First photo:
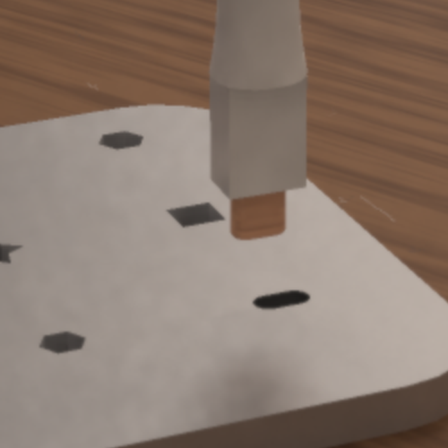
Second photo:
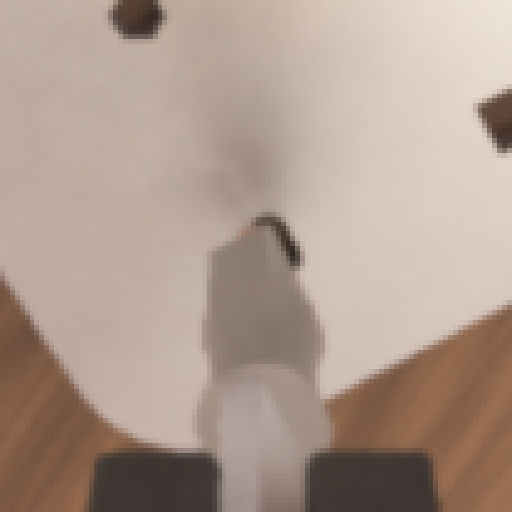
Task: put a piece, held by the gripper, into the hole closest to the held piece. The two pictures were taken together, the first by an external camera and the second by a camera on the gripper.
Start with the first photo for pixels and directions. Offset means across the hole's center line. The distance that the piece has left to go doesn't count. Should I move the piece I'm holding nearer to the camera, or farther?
I should move it farther.

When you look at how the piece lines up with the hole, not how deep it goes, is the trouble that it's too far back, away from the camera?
No

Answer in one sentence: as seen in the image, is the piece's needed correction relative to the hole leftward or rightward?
Its needed correction is rightward.
